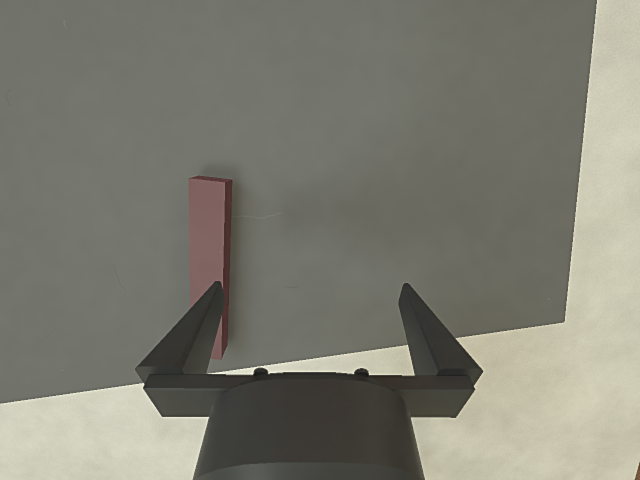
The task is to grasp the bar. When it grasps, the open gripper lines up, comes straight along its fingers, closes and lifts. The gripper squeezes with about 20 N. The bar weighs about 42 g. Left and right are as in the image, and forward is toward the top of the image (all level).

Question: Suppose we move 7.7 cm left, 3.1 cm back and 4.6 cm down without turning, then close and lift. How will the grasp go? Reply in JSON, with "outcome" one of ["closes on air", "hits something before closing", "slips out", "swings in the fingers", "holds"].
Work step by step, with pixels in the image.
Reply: Open fingertips: [135, 301] and [270, 302]
Their height above the table: 1.0 cm
Way in: clear.
The fingers overlap it by 1.0 cm from their tips.
Width at the pads: 2.4 cm
Once gripped, the pads press on it about 5° from head-on.
Weight: about 42 g
Center of mass: [210, 272]
The pads can hold that.
Answer: {"outcome": "holds"}

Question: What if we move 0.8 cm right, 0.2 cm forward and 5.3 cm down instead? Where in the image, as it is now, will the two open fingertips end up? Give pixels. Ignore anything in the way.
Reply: [257, 252] and [392, 254]

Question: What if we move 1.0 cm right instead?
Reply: [242, 290] and [419, 293]

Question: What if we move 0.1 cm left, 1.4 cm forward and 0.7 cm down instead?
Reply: [222, 260] and [396, 262]

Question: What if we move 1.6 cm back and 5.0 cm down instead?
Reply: [246, 278] and [379, 280]

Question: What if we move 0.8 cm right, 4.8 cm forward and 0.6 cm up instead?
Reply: [226, 201] and [428, 205]

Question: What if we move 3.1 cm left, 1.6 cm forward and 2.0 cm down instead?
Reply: [176, 250] and [339, 252]
